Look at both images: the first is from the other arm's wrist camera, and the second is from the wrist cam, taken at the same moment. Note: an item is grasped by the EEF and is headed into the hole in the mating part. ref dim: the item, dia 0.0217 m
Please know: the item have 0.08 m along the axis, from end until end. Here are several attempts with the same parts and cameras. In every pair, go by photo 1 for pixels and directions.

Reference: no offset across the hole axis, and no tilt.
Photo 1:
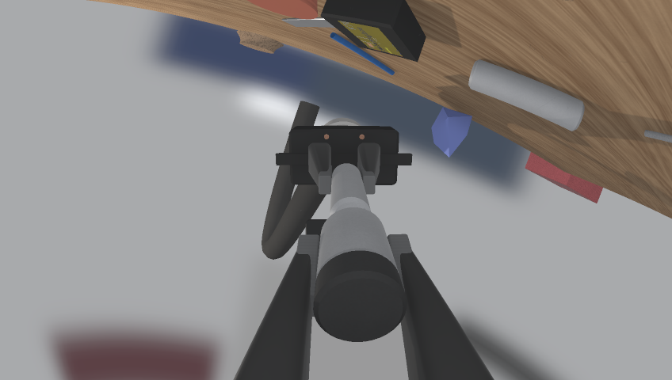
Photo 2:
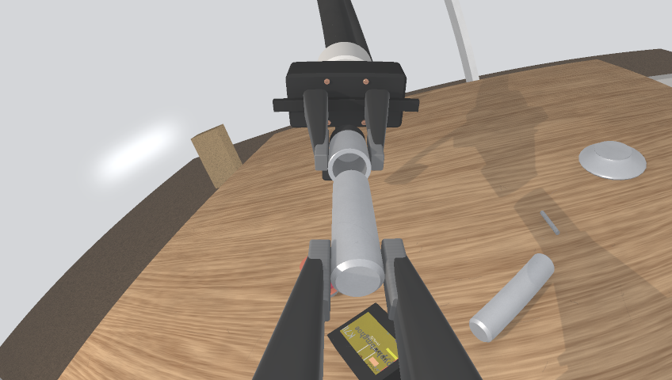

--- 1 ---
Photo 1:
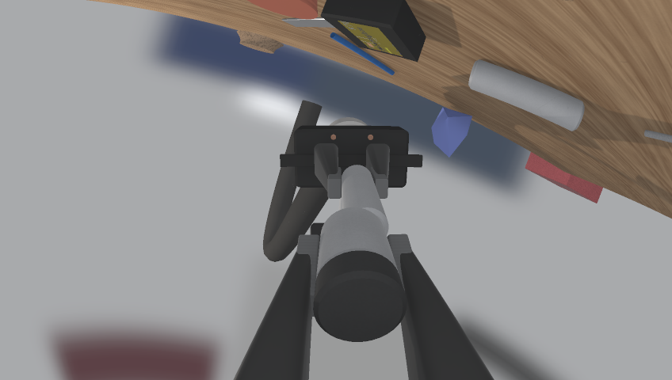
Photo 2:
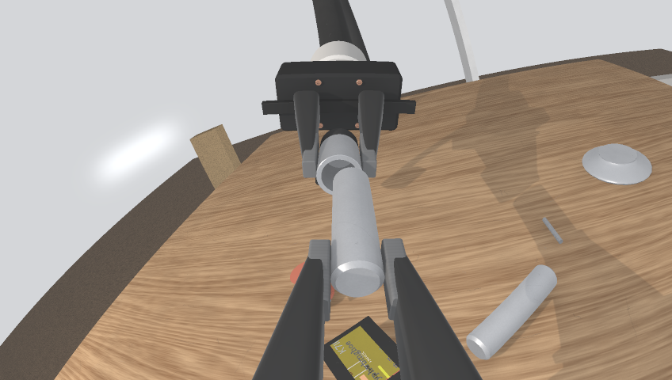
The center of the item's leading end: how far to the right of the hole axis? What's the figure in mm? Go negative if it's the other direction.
6.7
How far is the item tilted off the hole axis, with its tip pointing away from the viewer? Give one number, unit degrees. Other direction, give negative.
1.9
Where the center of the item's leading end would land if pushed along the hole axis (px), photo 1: (368, 237)

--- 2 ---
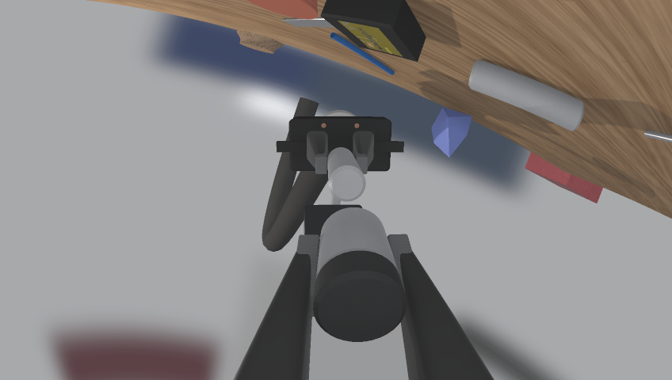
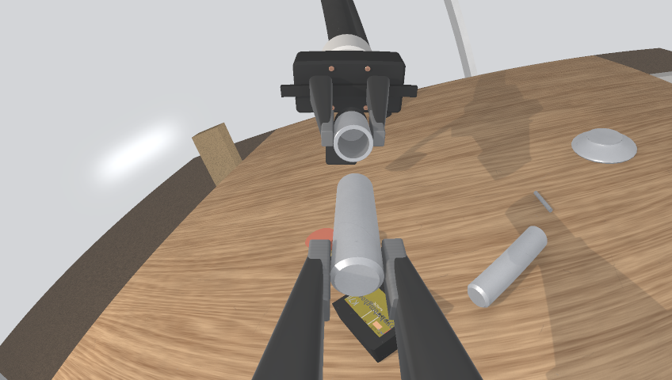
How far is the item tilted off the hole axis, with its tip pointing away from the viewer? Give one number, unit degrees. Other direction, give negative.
-1.9
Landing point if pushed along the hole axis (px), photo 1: (351, 215)

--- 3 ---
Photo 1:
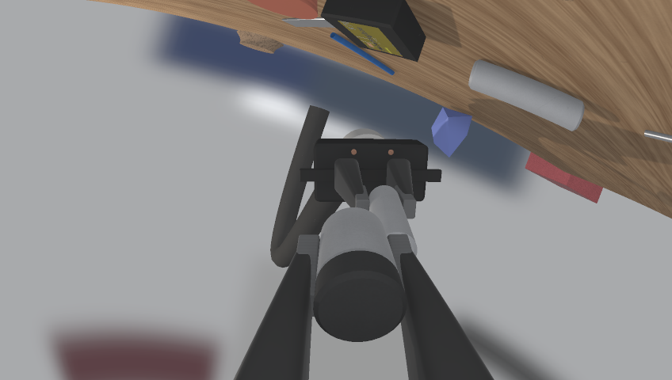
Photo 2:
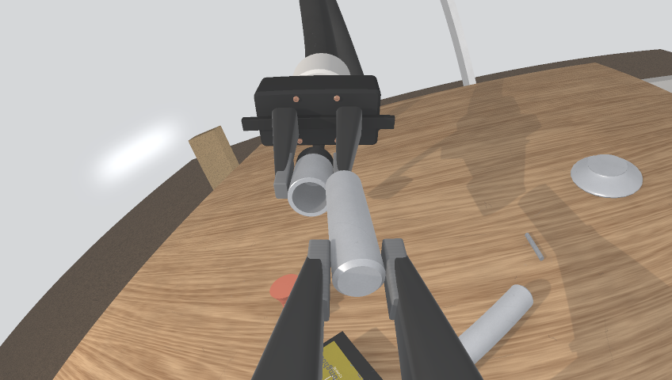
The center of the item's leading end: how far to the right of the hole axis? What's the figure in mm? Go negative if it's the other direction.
17.4
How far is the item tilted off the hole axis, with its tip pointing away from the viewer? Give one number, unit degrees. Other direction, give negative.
-1.1
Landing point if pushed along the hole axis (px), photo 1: (396, 257)
